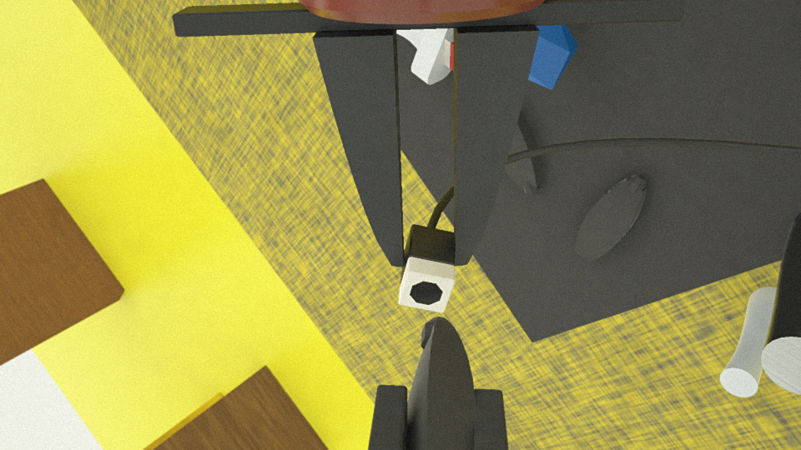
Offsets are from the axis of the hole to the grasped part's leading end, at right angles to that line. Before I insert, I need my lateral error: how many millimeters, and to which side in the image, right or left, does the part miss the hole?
4.3 mm, right
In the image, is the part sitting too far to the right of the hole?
Yes
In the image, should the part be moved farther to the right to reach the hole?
No
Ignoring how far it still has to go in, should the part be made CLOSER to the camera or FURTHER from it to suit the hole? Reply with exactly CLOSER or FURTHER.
CLOSER
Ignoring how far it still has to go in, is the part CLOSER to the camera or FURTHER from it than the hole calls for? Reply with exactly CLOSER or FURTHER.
FURTHER
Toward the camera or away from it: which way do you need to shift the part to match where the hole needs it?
Toward
